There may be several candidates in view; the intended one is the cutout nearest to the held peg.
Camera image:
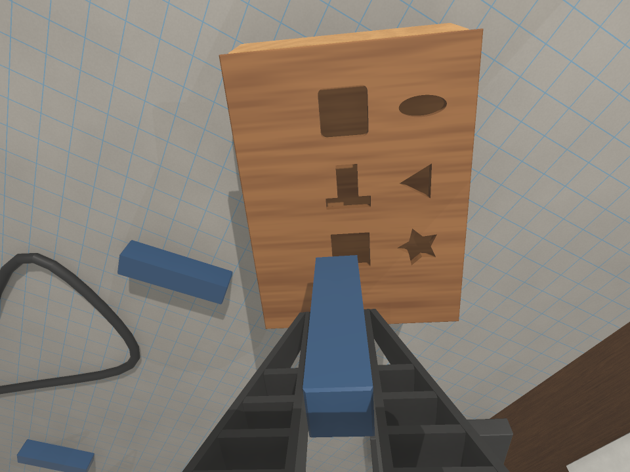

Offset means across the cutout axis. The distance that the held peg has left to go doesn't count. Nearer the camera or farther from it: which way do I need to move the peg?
Nearer the camera.

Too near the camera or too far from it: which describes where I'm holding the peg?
Too far from it.

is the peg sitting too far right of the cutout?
no
